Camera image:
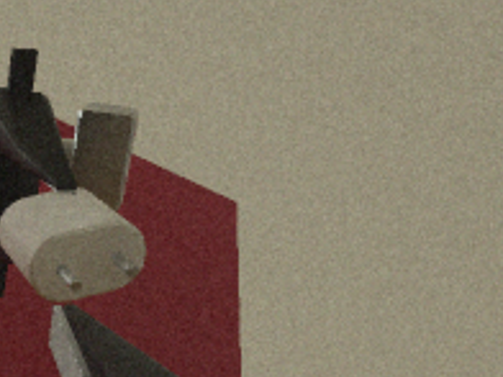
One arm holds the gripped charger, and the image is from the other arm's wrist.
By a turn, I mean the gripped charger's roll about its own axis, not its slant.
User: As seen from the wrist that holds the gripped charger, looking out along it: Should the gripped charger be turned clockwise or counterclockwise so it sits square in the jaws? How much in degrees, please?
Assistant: 16.2 degrees counterclockwise

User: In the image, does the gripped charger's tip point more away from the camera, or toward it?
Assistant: toward

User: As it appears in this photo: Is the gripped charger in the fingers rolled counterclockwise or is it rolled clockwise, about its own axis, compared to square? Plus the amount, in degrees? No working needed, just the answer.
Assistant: 16.2 degrees counterclockwise
